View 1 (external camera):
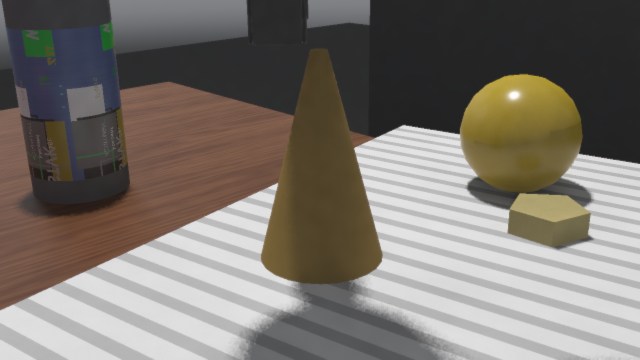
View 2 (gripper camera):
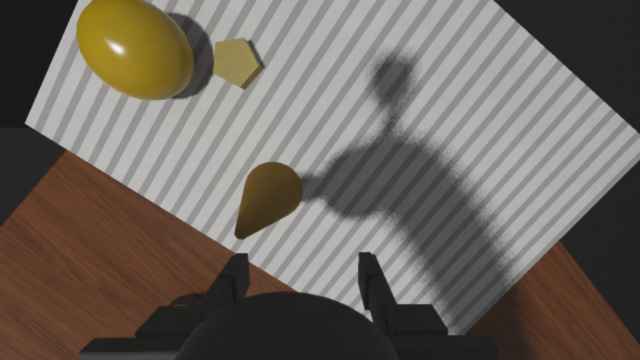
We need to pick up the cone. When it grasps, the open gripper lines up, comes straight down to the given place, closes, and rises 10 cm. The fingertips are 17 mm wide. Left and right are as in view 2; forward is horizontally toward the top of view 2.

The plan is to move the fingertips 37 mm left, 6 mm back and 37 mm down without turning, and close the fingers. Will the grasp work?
No.

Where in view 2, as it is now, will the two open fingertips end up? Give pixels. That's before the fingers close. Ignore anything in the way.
(215, 246) and (299, 245)

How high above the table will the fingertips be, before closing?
83 mm

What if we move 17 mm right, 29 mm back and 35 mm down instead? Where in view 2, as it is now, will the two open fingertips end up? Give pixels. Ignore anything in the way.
(288, 276) and (371, 276)

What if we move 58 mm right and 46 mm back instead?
(348, 336) and (449, 335)
